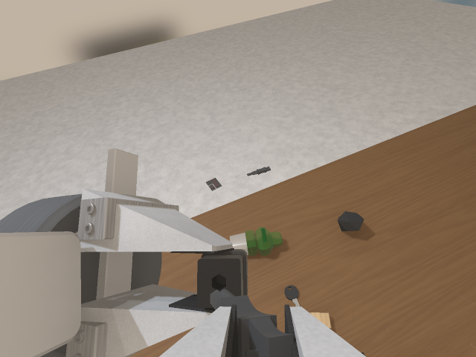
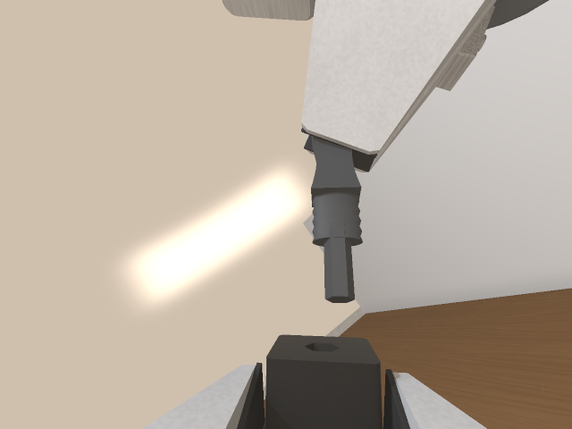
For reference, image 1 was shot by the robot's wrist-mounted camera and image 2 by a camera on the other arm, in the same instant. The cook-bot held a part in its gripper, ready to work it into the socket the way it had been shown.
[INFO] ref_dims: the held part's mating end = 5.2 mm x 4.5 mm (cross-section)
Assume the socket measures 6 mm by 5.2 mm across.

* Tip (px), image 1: (216, 297)
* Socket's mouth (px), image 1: (218, 282)
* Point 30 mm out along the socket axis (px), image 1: (200, 308)
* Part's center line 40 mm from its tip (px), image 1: (262, 349)
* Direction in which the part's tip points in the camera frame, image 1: [-0.29, 0.20, 0.94]
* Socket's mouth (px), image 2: (322, 346)
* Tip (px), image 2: (339, 299)
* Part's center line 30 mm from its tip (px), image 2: (333, 165)
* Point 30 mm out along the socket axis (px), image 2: (321, 176)
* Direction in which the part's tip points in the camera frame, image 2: [-0.04, 0.86, -0.51]
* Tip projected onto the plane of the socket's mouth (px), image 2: (340, 347)
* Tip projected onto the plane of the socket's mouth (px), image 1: (220, 291)
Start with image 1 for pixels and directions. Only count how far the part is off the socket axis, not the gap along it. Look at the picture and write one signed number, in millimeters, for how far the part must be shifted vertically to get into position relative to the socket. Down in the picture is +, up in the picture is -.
-3.1 mm
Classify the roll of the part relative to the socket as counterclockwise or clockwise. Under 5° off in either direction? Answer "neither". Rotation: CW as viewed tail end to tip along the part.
neither
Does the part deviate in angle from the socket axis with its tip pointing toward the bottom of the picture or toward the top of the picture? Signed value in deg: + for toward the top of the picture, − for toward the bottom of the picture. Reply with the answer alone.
-1
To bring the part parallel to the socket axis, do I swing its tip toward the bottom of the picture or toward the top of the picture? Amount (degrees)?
Up, 1°
